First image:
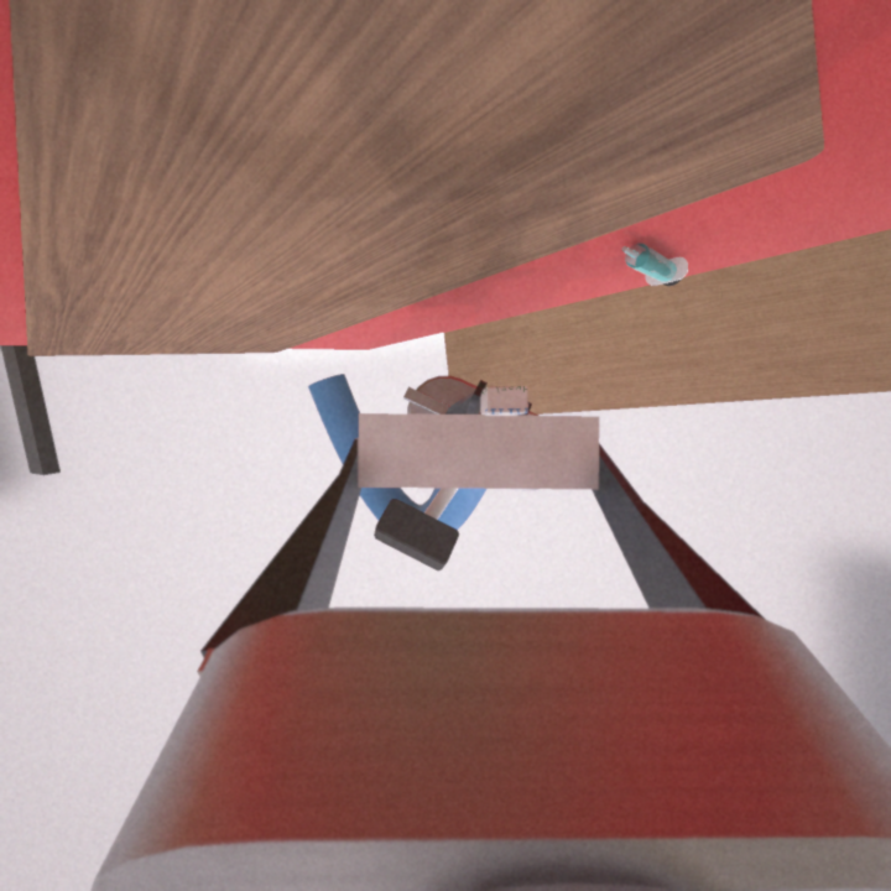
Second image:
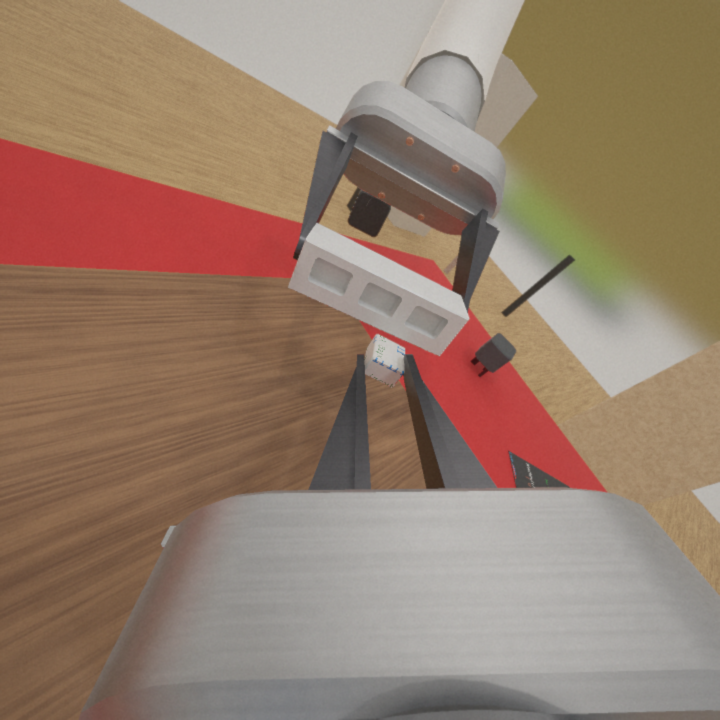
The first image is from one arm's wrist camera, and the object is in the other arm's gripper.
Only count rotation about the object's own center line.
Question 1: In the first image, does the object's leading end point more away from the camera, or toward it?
toward
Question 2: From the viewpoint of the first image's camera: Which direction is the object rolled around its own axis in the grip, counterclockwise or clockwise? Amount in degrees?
27.2 degrees counterclockwise
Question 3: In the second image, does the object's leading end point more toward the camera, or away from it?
away
